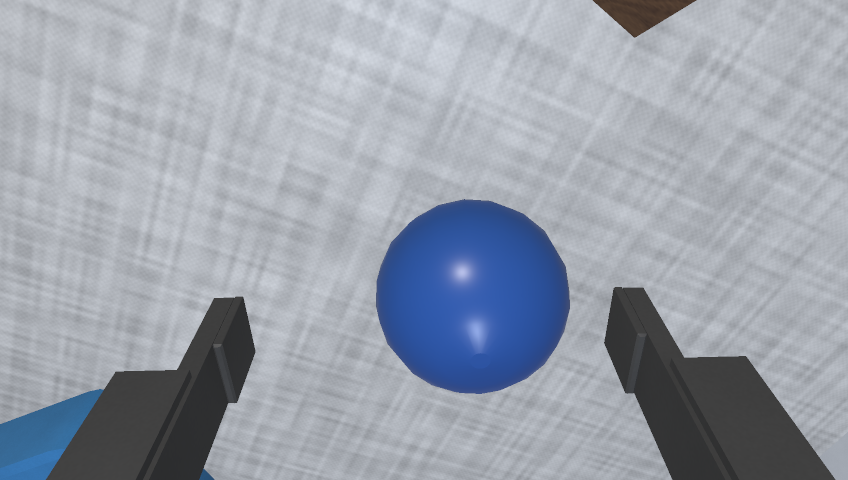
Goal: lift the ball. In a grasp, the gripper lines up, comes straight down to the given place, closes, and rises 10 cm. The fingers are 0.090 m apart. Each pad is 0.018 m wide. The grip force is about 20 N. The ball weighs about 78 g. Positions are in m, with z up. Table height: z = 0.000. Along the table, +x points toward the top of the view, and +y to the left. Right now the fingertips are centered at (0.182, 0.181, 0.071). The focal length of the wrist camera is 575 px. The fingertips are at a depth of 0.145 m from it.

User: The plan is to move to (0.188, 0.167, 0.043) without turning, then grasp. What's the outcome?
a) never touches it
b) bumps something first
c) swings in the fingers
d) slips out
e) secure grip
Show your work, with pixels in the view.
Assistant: Open fingertips: (320, 247) and (632, 239)
Their height above the table: 0.043 m
Way in: clear.
The fingers overlap it by 0.014 m from their tips.
They meet a corner or a slope.
That's too steep for friction to hold.
Answer: d

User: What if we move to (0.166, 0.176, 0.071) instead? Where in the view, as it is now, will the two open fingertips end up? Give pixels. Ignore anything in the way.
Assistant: (279, 371) and (618, 363)

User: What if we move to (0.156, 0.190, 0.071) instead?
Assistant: (231, 400) and (558, 393)

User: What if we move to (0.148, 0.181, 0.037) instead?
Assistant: (291, 341) and (562, 334)

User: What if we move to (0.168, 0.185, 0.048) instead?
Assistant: (260, 313) and (562, 305)

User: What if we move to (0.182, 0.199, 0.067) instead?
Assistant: (183, 314) and (533, 306)

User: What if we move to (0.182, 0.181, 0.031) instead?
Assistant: (282, 243) and (571, 236)

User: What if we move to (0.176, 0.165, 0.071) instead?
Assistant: (314, 342) and (665, 333)

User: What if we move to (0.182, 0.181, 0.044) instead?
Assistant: (273, 265) and (581, 257)
